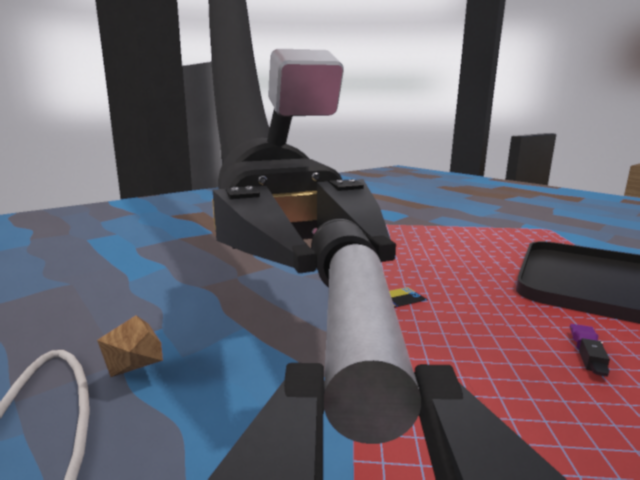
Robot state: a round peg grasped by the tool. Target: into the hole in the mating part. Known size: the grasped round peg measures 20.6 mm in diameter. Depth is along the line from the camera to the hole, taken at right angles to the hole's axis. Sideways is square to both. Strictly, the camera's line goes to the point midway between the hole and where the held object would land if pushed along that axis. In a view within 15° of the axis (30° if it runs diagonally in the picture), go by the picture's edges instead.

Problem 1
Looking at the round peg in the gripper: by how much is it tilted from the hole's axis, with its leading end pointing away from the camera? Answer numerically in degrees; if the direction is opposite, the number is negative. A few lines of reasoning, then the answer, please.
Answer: If it were straight, the round peg would be seen about 26° from end-on
It's seen about 20° from end-on
Its back end leans 26 - 20 = 6° closer to the camera, so its leading end points farther from the camera
=> 6
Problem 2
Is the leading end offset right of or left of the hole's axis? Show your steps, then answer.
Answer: Leading end at [355, 269], hole at [348, 264]
Gap along the axis ≈ 8.0 mm
Pushed straight in, it lands at [351, 261]
Its miss has a component of 4.5 px right
Scale that way ≈ 2.39 px/mm
Offset = 4.5 / 2.39 = 1.9 mm
=> Right
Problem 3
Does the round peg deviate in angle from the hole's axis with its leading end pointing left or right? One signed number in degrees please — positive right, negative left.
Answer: 7
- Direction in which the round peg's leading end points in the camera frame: [0.05, -0.26, 0.96]
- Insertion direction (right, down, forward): [-0.12, -0.31, 0.94]
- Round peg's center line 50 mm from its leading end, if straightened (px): [391, 336]
